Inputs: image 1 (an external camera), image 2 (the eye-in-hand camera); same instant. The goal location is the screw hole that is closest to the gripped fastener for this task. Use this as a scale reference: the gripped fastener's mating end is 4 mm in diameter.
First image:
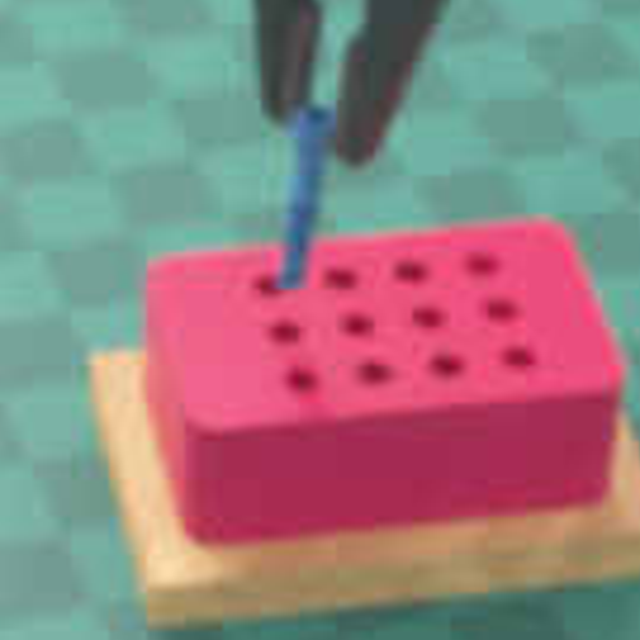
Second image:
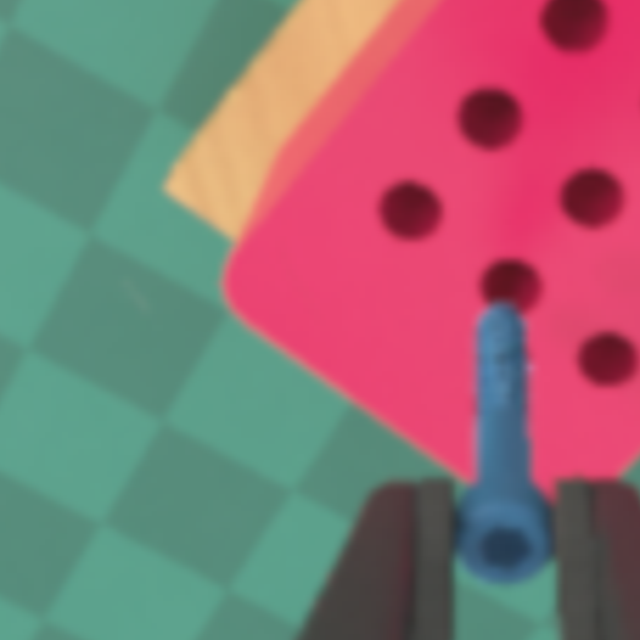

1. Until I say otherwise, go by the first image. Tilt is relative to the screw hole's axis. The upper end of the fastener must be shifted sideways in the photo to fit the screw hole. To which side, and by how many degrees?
Left, 4°

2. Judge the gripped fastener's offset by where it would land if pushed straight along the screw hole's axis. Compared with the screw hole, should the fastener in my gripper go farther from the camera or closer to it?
It should go closer to the camera.

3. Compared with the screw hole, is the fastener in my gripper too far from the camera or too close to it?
It's too far from the camera.

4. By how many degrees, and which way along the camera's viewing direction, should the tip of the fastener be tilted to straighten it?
3° toward the camera
